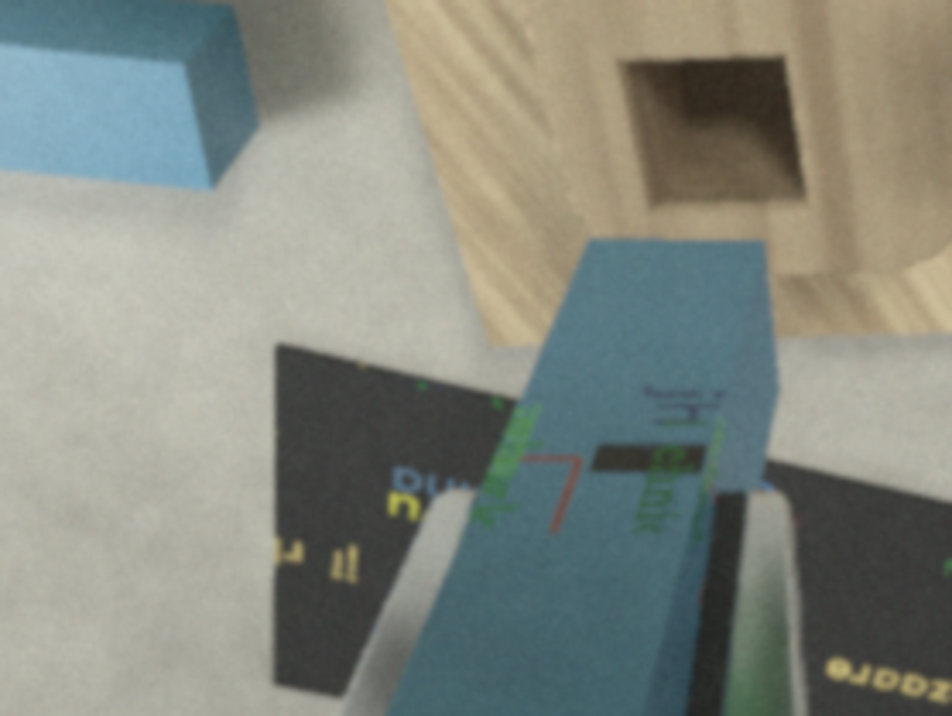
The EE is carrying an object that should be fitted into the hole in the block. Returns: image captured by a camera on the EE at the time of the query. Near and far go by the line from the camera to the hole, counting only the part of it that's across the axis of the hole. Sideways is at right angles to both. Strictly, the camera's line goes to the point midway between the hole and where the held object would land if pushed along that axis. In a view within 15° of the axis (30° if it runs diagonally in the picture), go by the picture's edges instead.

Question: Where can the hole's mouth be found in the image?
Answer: [717, 135]
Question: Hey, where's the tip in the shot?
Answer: [687, 316]
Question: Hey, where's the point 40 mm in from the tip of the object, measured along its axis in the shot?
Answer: [575, 675]
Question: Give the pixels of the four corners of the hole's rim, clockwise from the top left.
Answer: [623, 64], [784, 58], [806, 203], [654, 208]
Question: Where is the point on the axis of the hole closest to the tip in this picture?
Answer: [672, 270]
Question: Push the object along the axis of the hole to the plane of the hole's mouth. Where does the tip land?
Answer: [729, 178]
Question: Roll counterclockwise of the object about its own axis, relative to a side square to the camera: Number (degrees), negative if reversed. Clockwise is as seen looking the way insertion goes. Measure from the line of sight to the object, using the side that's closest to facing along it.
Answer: 21
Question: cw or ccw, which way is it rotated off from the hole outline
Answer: cw
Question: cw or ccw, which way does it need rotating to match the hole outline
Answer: ccw
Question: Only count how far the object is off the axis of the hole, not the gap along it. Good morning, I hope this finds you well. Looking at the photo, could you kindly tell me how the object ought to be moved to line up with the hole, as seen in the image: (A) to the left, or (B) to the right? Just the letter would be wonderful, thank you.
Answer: A
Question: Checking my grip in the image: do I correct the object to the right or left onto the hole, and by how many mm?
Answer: Left, 2.0 mm
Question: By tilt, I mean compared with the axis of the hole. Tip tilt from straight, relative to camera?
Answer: 3° away from the camera.
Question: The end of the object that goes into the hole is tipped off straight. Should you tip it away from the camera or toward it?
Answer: toward
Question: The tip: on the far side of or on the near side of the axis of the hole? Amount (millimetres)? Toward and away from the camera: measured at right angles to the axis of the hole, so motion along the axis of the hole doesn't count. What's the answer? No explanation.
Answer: far side, 3.4 mm
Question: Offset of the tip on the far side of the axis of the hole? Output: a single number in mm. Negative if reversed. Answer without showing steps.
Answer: 3.4
